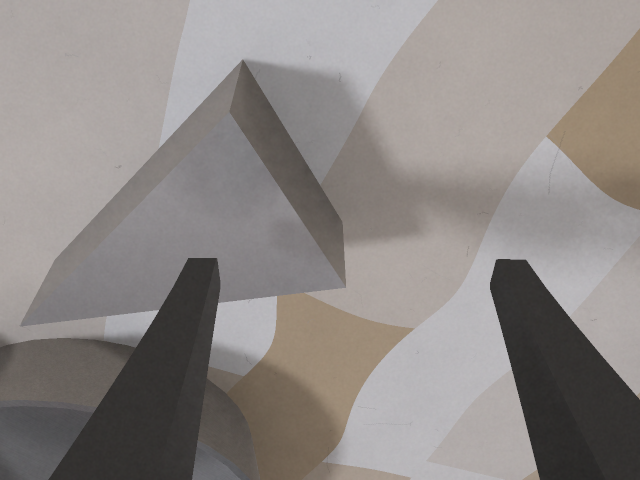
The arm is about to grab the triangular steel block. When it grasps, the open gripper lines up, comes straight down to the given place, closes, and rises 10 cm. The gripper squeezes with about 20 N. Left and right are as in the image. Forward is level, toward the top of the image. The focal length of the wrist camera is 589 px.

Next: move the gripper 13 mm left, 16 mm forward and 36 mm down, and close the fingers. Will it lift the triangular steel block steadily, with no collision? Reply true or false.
false

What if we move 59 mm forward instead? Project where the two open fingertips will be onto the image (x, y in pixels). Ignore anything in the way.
[184, 28] and [552, 30]

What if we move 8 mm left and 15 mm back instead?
[195, 313] and [453, 314]
